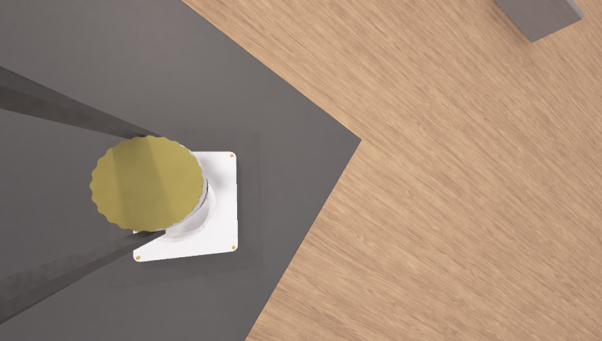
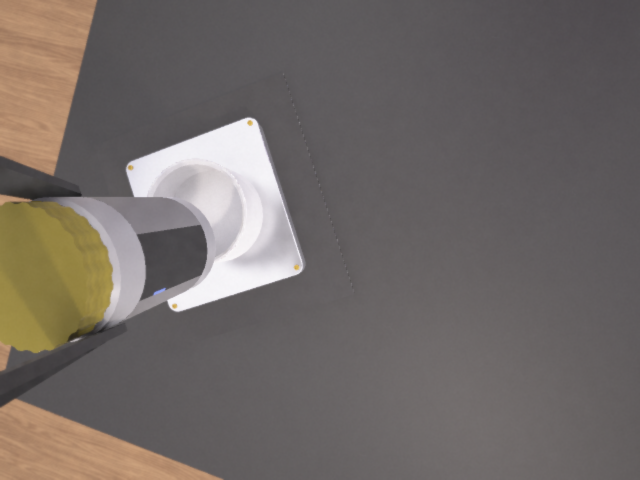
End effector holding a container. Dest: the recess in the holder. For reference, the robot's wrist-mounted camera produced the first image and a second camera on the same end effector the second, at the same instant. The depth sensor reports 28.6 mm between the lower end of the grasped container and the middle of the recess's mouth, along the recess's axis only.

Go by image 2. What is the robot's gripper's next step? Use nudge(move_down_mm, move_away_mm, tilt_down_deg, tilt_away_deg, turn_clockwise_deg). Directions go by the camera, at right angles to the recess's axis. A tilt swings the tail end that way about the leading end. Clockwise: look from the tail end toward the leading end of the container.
nudge(-21.7, -0.2, -5, -4, 0)
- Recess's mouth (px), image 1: [175, 206]
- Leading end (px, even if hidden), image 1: [175, 188]
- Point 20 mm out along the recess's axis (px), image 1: [170, 209]
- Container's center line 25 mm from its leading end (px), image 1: [171, 187]
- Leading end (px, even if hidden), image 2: [173, 244]
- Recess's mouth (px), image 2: [194, 212]
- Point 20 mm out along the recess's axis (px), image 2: [180, 211]
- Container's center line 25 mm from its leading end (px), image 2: [147, 250]
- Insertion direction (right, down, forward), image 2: [0.12, -0.03, 0.99]
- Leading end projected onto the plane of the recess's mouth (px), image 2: [194, 243]
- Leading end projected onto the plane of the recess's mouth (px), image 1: [182, 188]
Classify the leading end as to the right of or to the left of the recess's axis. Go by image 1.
Right
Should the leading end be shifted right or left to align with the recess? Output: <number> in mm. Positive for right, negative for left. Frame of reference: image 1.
-6.5
